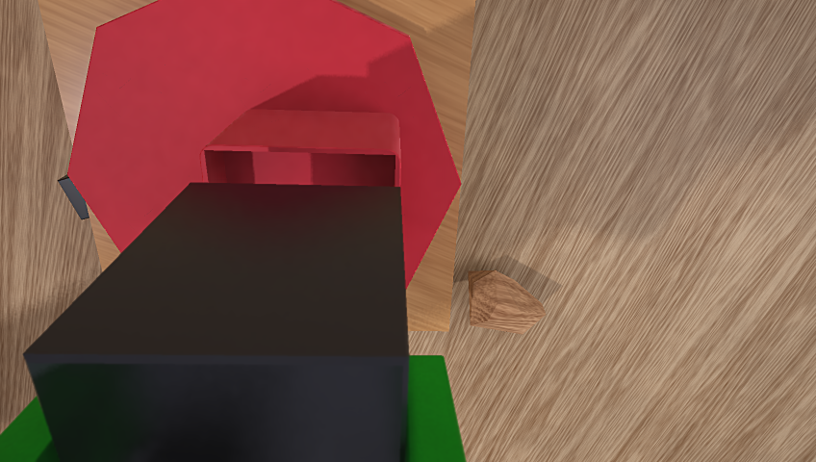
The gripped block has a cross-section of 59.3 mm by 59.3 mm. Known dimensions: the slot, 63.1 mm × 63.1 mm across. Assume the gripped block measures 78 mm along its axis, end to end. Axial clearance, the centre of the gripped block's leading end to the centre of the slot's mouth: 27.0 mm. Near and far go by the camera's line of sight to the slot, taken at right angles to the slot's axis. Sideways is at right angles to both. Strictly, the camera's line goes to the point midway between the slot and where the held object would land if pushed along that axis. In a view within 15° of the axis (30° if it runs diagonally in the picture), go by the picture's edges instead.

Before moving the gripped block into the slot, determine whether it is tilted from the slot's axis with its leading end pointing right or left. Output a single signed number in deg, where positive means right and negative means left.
0
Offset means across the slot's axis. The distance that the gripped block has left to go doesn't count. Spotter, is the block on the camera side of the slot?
Yes
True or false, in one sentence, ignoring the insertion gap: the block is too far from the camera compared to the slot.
False, it is not too far from the camera.
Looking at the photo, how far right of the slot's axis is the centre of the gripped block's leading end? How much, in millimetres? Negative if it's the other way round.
+2.7
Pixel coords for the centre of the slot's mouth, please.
(305, 238)
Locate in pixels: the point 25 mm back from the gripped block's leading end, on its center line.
(288, 320)
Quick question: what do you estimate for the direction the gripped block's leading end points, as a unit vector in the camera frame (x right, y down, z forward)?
[-0.03, -0.43, 0.90]
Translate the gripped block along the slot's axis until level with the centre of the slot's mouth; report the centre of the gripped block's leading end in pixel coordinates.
(313, 235)
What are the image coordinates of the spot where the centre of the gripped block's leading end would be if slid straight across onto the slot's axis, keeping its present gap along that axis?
(292, 276)
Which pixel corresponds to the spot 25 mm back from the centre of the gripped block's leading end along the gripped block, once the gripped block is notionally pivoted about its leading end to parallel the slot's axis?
(287, 319)
